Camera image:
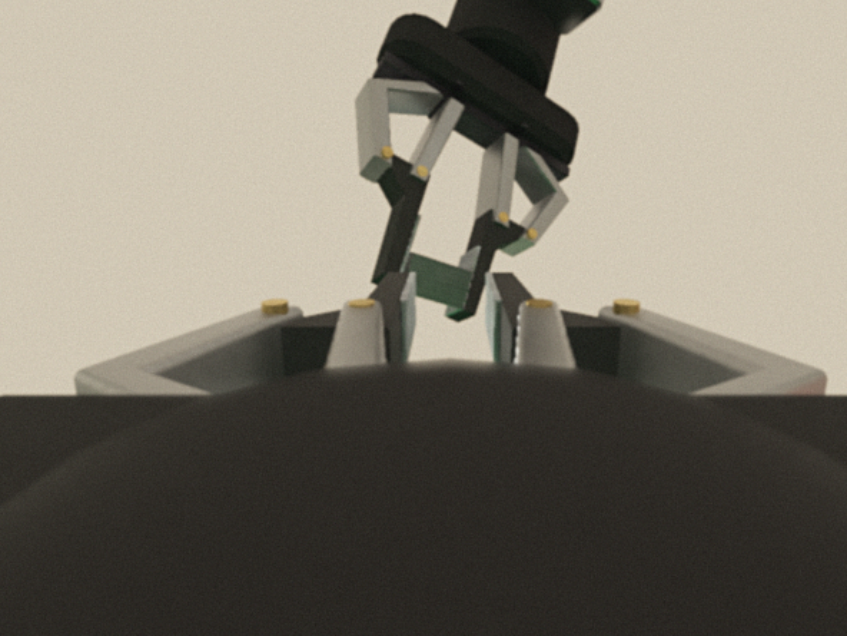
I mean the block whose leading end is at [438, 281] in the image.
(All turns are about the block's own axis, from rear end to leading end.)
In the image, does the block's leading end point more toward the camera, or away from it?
Toward
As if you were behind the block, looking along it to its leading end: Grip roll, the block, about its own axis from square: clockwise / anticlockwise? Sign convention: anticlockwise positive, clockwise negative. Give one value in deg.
-8
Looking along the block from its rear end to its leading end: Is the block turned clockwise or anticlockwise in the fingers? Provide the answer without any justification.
Clockwise
